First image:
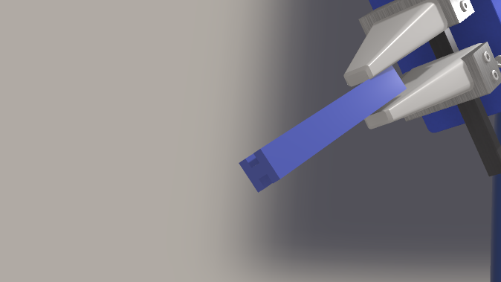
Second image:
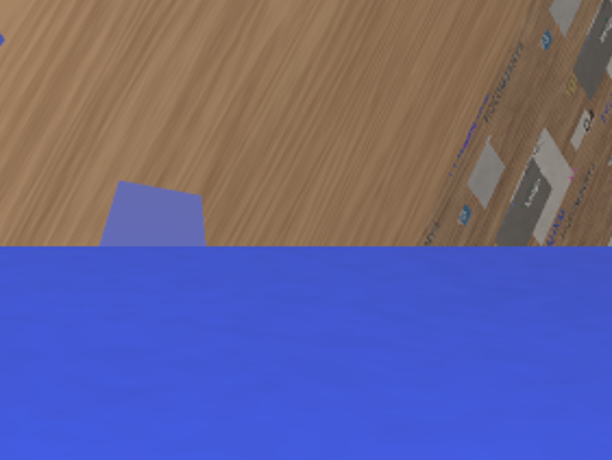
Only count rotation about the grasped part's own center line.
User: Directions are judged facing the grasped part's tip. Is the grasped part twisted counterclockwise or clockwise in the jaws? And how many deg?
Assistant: 10° counterclockwise
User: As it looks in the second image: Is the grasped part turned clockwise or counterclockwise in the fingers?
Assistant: Clockwise
